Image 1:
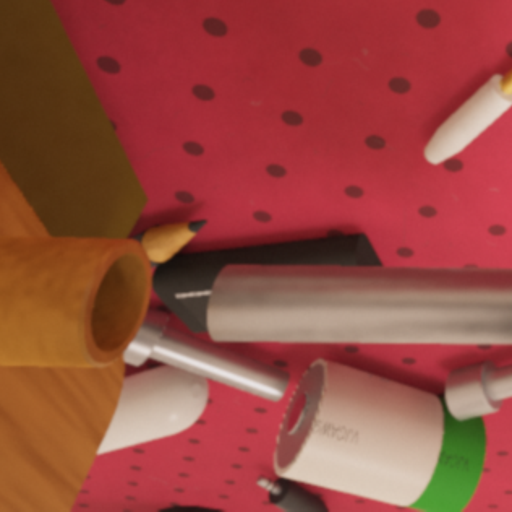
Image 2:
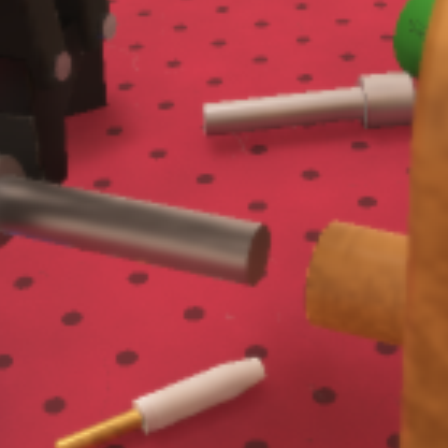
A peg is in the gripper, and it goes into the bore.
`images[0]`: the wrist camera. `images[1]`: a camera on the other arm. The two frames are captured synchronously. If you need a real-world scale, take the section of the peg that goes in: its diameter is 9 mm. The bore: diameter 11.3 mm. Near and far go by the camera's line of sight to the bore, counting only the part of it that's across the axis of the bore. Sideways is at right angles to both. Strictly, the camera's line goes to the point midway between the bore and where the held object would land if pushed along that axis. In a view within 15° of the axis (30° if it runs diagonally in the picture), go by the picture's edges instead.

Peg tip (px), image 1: (224, 302)
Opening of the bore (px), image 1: (120, 301)
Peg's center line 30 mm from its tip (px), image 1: (458, 304)
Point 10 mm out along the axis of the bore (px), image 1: (203, 303)
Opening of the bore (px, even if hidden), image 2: (323, 273)
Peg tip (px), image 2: (258, 255)
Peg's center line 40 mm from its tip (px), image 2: (22, 207)
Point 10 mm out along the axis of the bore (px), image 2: (255, 258)
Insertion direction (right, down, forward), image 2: [0.95, 0.21, -0.24]
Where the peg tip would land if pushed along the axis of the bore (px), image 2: (331, 271)
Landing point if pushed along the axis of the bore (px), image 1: (137, 300)
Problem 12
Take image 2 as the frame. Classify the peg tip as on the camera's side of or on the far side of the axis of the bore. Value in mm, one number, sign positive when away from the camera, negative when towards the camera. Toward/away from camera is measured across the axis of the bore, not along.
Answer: 3.7
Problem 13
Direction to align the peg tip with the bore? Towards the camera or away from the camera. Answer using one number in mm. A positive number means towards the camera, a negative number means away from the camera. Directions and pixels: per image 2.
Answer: 3.7
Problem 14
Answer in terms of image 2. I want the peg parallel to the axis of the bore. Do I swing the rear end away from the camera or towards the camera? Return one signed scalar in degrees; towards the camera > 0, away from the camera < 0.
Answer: -1
